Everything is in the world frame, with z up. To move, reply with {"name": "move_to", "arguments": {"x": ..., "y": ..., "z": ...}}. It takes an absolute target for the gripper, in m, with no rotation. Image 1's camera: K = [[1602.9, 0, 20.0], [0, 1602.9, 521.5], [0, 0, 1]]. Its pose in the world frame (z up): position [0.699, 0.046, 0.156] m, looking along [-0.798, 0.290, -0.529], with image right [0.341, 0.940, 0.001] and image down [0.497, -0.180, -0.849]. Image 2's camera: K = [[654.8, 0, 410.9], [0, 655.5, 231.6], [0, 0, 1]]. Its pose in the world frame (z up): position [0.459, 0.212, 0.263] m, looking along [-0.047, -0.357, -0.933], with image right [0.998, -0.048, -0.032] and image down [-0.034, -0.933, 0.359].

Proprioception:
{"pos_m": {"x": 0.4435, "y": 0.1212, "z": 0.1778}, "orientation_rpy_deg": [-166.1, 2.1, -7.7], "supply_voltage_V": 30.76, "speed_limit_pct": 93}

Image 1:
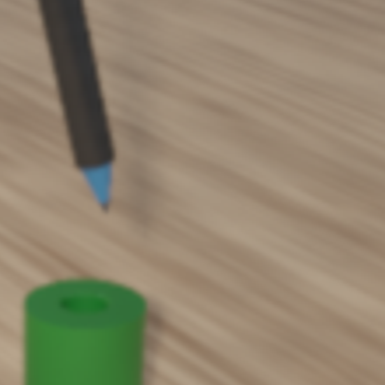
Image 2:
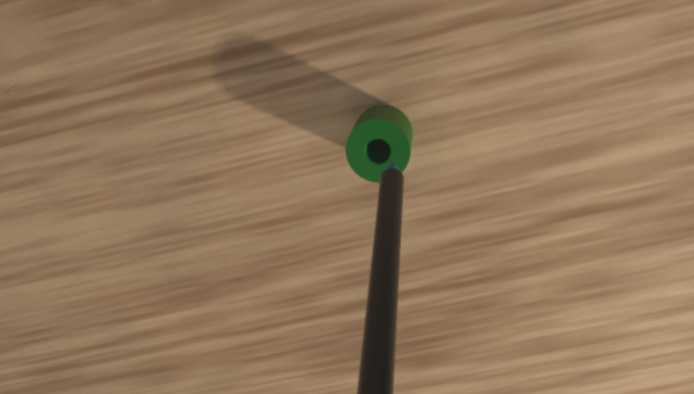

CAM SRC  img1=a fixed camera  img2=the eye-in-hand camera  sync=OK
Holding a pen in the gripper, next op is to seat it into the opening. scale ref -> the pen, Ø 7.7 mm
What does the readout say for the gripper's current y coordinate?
0.1212

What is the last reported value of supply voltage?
30.76 V

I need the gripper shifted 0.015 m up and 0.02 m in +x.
{"name": "move_to", "arguments": {"x": 0.4635, "y": 0.1212, "z": 0.1928}}
